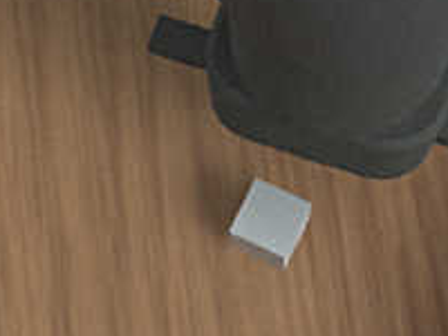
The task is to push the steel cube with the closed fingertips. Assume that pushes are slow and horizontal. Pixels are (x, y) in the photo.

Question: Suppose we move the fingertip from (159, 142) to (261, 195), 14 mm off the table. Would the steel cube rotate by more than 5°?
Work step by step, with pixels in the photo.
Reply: In the photo, it goes mostly right.
The center of mass is at (270, 225).
The push's line passes above the center of mass.
Pushing right, above the center of mass, turns it clockwise.
Answer: Yes.
